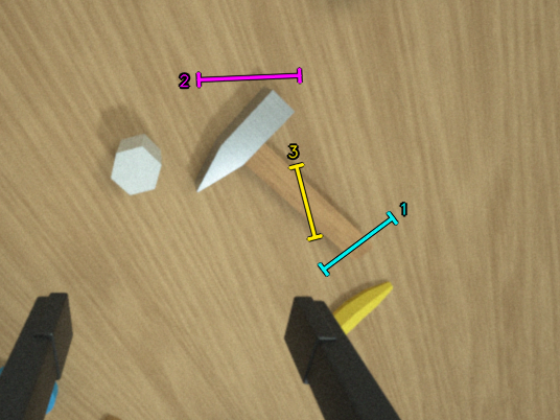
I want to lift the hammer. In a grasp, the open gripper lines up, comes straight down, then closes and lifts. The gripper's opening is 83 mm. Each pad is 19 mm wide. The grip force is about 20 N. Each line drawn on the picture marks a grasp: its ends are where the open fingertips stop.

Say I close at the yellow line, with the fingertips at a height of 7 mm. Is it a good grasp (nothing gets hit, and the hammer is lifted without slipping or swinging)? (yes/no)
no
